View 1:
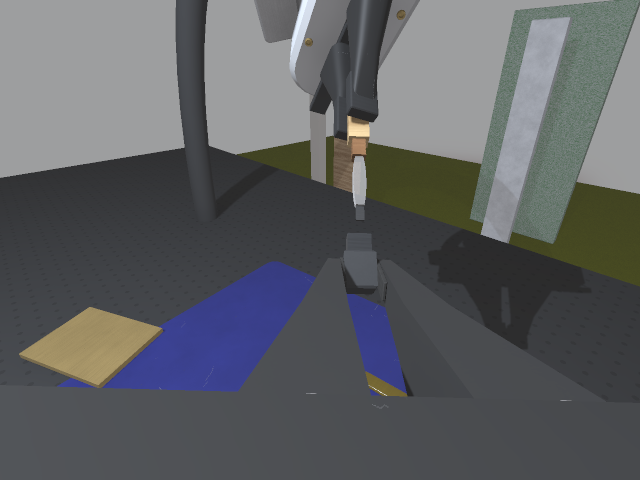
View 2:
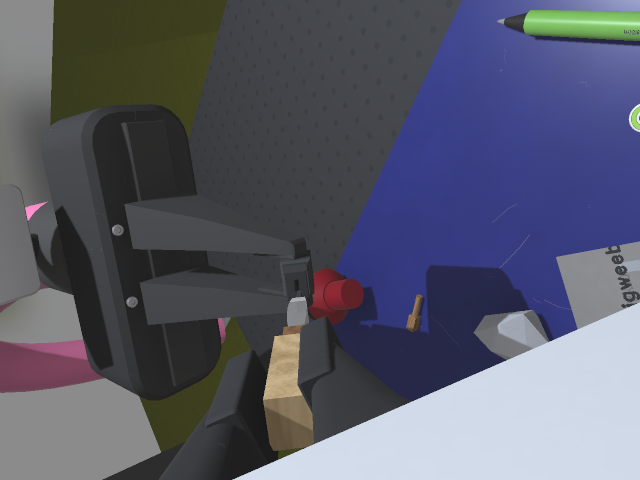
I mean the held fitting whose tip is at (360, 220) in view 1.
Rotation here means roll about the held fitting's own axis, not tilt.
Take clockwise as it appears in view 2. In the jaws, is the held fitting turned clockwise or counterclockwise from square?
Clockwise

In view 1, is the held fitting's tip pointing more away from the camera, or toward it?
Toward
